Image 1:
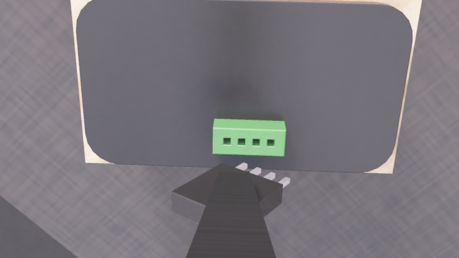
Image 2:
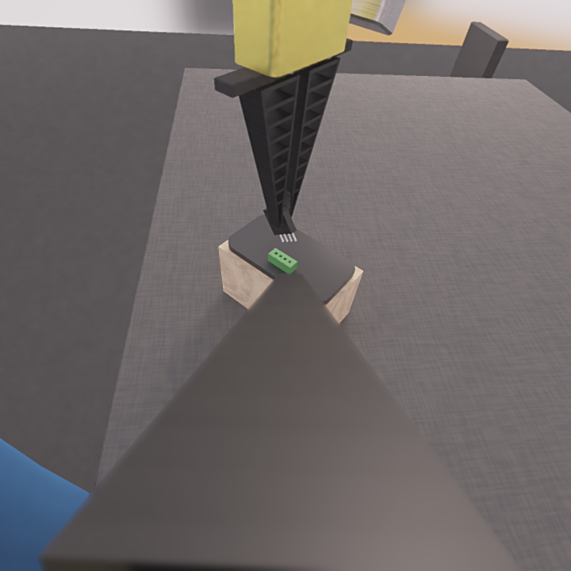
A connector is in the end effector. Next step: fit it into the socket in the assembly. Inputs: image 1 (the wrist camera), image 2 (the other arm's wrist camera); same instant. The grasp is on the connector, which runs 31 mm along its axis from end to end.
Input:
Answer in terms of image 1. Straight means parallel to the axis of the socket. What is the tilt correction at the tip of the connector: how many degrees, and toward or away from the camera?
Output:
4° toward the camera
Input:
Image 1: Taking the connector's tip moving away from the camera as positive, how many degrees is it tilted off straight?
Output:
4°
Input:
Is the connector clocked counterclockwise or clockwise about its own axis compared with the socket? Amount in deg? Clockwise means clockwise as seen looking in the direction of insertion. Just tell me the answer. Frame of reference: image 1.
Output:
0 degrees
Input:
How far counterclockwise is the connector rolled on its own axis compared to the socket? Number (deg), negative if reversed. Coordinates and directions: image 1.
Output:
0
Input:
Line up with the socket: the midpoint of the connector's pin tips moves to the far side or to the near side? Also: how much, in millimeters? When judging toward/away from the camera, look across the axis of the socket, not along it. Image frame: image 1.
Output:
near side, 0.6 mm
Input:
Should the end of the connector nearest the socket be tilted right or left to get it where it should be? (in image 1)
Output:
left
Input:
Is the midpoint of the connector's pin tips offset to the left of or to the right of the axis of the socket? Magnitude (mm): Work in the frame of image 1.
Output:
right, 4.9 mm
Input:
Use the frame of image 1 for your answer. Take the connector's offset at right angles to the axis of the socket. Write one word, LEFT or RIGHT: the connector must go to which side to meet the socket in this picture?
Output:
LEFT
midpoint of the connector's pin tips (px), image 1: (265, 172)
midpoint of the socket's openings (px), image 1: (248, 142)
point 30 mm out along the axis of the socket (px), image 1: (250, 183)
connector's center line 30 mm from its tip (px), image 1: (203, 213)
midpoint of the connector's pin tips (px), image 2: (289, 241)
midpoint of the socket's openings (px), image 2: (282, 257)
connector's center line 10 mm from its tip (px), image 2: (284, 230)
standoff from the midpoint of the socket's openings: 22.4 mm
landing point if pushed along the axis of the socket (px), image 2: (287, 260)
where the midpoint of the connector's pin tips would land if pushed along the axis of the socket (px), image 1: (263, 143)
